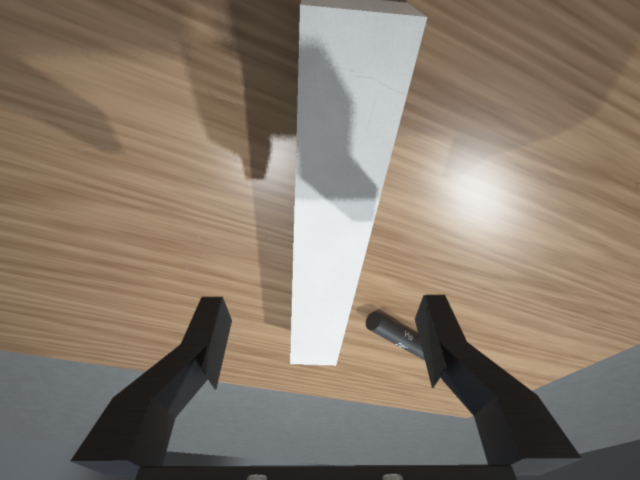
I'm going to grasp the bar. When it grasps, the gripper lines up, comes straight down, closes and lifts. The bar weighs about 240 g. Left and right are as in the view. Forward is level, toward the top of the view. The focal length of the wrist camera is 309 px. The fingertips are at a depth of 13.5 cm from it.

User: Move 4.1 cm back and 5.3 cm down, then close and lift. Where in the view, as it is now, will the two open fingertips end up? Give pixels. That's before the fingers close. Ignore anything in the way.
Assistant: [258, 274] and [386, 273]

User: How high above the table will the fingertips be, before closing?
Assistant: 1.3 cm

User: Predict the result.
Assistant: It's held firmly, and lifts cleanly.

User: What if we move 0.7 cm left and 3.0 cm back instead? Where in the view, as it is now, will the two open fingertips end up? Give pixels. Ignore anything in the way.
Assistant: [226, 342] and [391, 341]

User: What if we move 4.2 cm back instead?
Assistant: [244, 353] and [401, 352]

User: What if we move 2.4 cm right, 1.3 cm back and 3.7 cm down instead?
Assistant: [290, 264] and [441, 263]

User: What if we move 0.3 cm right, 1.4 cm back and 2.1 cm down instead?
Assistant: [247, 289] and [409, 287]

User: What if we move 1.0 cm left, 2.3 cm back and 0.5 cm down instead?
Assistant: [220, 326] and [386, 325]

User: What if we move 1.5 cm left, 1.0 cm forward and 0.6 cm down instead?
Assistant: [191, 283] and [385, 281]

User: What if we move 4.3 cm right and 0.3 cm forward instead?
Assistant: [325, 304] and [520, 302]
